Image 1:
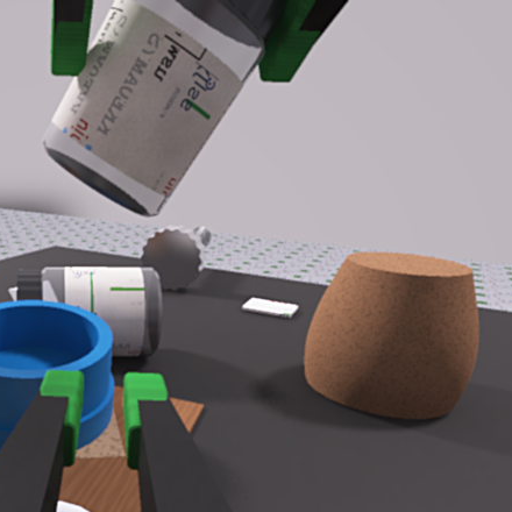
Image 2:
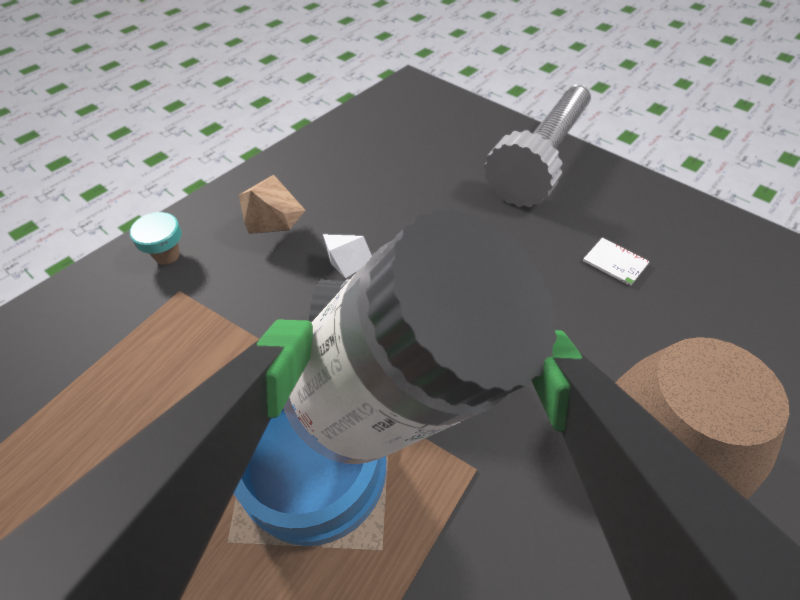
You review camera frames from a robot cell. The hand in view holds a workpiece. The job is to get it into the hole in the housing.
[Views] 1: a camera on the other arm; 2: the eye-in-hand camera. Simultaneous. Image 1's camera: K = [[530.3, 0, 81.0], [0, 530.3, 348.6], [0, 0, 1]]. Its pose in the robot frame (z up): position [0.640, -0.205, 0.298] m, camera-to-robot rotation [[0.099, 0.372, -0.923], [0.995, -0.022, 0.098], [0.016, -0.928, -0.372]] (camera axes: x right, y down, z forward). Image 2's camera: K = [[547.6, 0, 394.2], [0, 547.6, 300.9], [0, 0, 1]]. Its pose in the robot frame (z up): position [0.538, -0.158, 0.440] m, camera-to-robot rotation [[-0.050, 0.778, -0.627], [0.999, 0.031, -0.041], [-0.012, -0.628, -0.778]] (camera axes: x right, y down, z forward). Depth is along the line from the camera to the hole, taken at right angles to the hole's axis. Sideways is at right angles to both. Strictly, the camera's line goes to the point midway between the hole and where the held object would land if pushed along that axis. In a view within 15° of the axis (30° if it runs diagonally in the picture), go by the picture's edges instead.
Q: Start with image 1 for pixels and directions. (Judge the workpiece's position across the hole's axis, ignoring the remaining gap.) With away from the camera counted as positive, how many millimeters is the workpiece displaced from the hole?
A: 3.5 mm

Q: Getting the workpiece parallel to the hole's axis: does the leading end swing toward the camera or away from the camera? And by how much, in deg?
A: Away, 2°

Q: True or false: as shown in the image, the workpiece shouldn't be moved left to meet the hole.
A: False

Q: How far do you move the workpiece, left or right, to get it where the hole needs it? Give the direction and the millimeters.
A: 24.1 mm left

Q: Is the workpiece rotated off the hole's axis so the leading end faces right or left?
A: Left

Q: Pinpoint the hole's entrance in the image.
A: [30, 334]

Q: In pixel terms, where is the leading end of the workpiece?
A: [98, 182]

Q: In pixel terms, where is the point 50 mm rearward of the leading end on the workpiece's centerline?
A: [183, 38]

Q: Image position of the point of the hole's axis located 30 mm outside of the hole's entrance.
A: [29, 261]

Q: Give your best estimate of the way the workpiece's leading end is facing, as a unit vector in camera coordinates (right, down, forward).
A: [-0.51, 0.76, 0.39]

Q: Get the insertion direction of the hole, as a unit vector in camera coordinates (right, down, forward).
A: [-0.03, 0.87, 0.49]

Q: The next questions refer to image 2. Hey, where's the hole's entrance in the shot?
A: [302, 445]

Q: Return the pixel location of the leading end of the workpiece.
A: [347, 391]

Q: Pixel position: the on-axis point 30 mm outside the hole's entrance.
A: [288, 422]

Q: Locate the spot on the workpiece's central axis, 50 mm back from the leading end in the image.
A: [427, 332]

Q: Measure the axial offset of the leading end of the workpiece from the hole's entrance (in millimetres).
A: 57.9 mm

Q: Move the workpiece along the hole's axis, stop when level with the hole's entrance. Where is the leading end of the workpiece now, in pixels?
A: [360, 443]

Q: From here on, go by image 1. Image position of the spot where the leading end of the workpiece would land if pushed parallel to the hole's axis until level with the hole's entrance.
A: [91, 330]

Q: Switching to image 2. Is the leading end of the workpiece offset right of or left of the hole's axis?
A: Right
